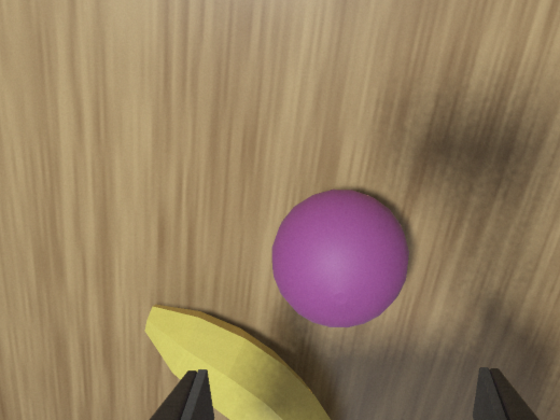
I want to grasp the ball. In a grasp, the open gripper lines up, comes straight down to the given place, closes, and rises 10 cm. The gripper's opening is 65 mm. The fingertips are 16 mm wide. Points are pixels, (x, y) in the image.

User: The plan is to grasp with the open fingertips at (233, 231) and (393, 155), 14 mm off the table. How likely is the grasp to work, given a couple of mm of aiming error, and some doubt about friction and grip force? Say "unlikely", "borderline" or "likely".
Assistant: borderline
